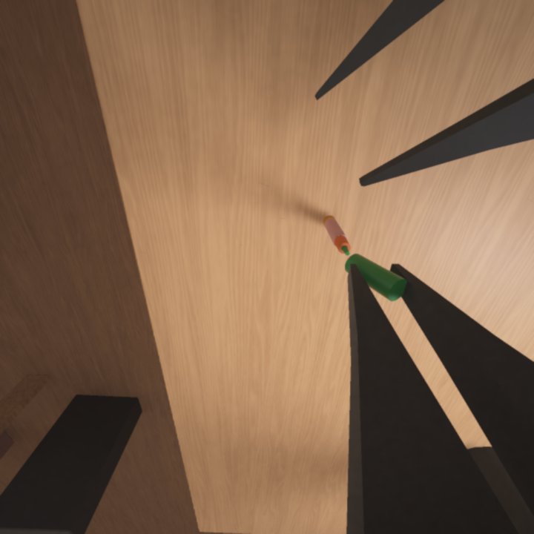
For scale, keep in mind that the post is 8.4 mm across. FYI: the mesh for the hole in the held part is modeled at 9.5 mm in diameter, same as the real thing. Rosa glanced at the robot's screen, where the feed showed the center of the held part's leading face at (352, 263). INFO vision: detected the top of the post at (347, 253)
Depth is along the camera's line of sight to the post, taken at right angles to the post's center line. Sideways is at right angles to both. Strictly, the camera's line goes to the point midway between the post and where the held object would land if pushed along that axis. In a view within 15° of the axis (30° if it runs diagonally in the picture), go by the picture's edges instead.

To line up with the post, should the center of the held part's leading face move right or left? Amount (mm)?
0.0 mm

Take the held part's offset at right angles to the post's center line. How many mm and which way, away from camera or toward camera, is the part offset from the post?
1.9 mm away from the camera.

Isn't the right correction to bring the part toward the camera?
Yes

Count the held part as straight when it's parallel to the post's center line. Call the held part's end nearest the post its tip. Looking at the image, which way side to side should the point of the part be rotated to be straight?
Right

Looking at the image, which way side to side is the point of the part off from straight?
Left
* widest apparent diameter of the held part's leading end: 22 px
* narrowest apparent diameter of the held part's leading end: 14 px
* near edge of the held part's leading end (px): (350, 255)
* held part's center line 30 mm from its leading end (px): (396, 289)
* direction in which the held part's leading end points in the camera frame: [-0.44, -0.43, 0.79]
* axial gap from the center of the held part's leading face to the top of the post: 9.0 mm
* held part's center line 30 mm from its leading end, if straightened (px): (370, 293)
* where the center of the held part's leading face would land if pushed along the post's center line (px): (348, 256)
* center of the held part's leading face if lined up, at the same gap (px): (351, 260)
